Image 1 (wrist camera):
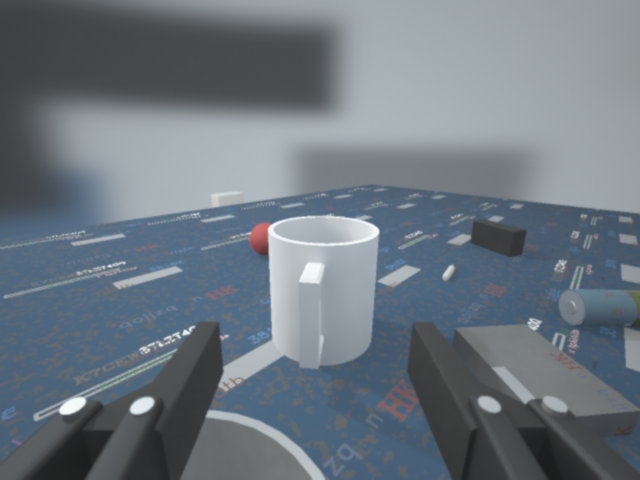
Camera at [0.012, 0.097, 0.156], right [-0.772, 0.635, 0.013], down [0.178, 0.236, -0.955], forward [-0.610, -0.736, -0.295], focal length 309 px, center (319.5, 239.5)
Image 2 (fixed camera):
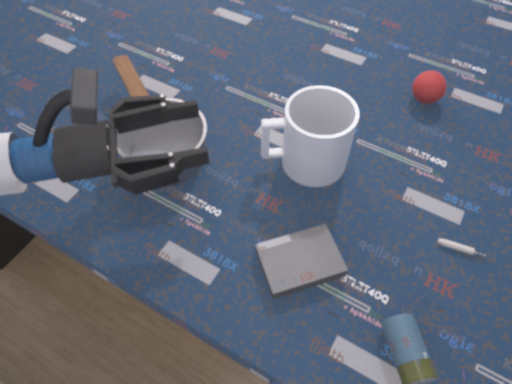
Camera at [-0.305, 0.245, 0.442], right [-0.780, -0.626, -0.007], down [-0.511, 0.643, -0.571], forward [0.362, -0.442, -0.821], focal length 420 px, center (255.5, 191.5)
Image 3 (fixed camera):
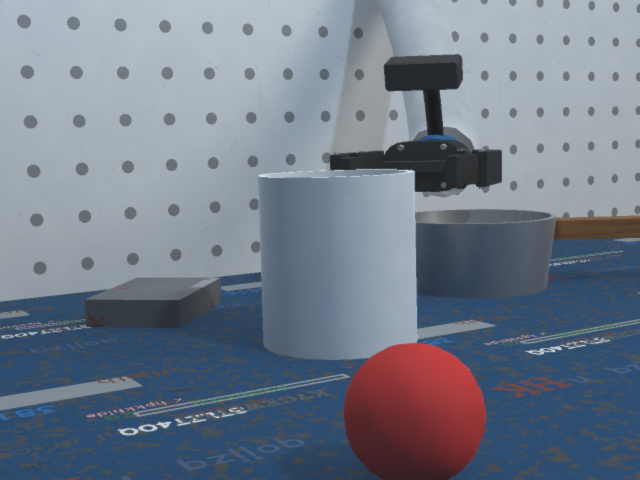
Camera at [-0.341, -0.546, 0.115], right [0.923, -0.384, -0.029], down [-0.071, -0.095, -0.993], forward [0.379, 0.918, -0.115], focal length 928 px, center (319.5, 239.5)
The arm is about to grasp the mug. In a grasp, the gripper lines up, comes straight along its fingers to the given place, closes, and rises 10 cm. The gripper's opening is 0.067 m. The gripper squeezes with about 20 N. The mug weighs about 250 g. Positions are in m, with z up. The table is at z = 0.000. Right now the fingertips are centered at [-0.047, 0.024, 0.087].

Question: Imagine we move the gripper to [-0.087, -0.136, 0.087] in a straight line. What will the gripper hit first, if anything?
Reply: The mug
